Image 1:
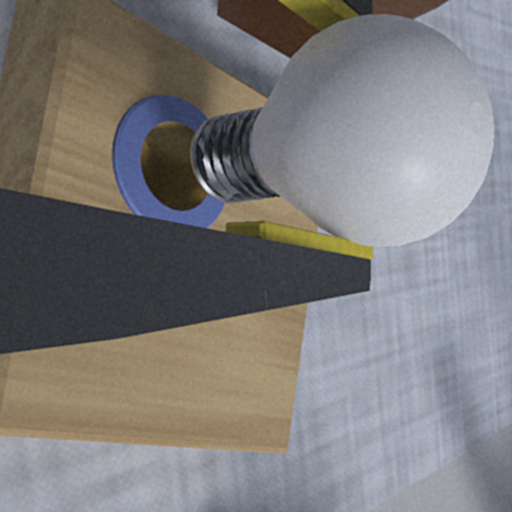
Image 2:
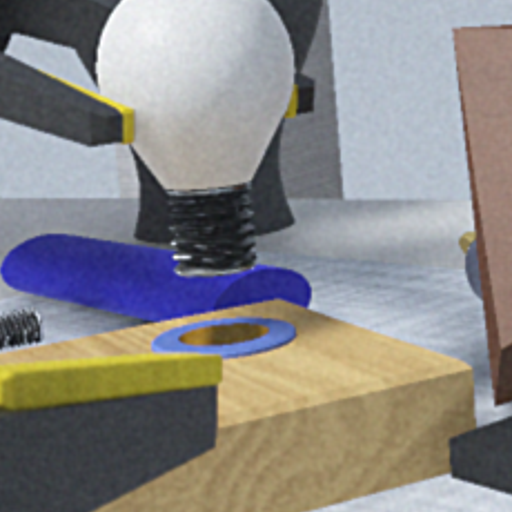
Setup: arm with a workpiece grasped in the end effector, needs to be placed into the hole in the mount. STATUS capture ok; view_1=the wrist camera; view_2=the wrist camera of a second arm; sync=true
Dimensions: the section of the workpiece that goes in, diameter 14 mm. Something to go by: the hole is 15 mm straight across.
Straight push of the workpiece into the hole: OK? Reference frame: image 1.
Yes. It's lined up and straight, so slide it straight in.

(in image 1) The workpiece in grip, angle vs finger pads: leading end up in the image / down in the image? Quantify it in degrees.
0°
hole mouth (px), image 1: [178, 166]
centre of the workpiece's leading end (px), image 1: [222, 160]
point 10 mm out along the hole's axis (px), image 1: [218, 160]
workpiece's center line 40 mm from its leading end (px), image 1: [430, 126]
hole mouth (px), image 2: [223, 334]
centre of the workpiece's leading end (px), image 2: [216, 268]
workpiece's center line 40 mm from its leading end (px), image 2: [191, 17]
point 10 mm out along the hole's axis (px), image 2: [217, 274]
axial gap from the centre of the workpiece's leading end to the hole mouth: 11 mm
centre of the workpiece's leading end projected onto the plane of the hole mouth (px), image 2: [222, 334]
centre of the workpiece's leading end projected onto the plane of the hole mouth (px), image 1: [177, 167]

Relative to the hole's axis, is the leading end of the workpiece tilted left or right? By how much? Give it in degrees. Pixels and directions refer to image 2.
0°
